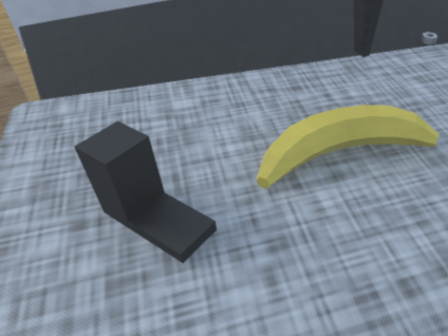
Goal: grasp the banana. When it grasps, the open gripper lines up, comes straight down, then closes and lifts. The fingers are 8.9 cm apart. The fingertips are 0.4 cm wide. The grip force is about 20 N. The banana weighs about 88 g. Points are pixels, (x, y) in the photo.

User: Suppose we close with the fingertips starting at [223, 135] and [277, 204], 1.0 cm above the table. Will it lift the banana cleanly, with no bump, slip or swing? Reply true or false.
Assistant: false
